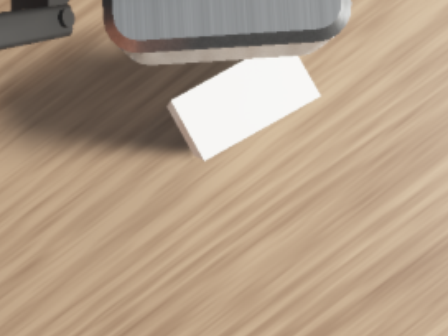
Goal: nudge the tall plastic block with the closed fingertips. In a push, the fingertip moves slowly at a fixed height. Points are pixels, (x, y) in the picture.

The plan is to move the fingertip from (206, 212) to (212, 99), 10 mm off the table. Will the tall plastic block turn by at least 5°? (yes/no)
yes

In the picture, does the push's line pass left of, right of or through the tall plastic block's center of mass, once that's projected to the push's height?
Left of it

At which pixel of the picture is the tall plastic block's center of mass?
(236, 101)
